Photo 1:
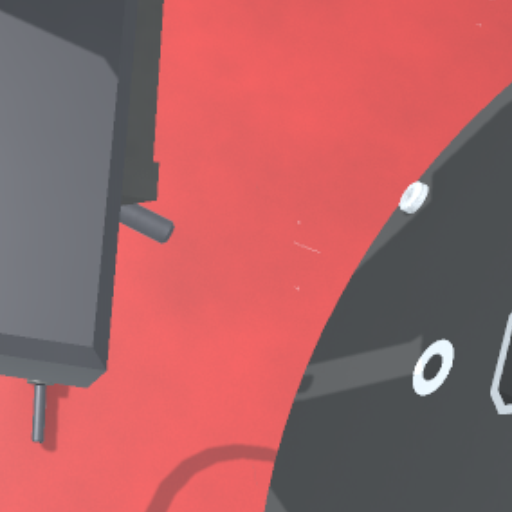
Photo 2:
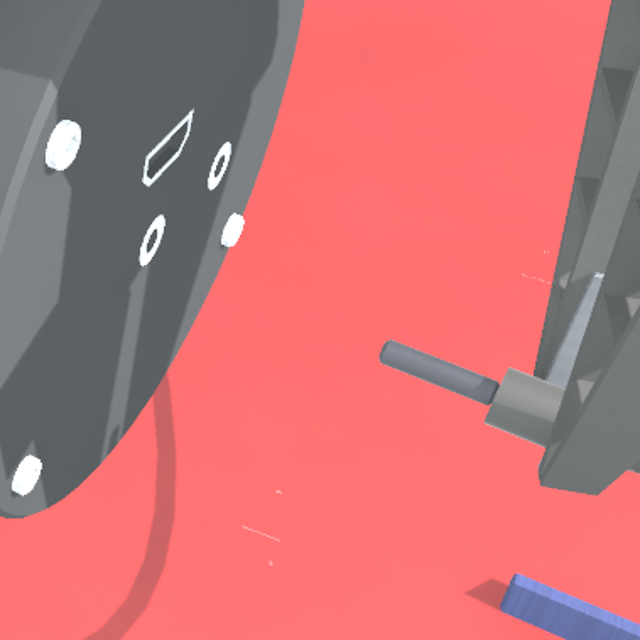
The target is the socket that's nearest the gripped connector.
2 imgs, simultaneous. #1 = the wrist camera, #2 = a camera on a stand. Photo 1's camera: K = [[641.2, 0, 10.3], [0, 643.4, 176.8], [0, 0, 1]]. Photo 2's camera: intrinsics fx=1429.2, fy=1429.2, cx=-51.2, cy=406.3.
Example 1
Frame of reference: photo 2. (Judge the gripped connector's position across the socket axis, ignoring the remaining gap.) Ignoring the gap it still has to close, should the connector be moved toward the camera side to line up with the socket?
Yes

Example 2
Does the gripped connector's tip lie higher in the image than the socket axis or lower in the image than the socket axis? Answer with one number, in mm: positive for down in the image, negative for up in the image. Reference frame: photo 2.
2.8

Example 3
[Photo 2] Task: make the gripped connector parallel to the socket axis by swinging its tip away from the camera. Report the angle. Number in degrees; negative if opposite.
0

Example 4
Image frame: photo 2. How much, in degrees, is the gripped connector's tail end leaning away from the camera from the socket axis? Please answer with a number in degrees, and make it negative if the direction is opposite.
0
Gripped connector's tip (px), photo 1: [170, 234]
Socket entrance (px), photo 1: [432, 367]
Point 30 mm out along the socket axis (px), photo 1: [237, 267]
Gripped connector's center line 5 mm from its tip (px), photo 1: [142, 220]
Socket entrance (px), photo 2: [151, 240]
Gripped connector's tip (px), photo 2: [382, 350]
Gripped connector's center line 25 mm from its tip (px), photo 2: [542, 413]
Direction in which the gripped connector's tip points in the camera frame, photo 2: [-0.85, -0.39, 0.36]
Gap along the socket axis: 40.8 mm
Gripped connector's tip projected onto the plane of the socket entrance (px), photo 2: [147, 257]
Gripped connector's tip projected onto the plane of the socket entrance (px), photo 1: [422, 364]
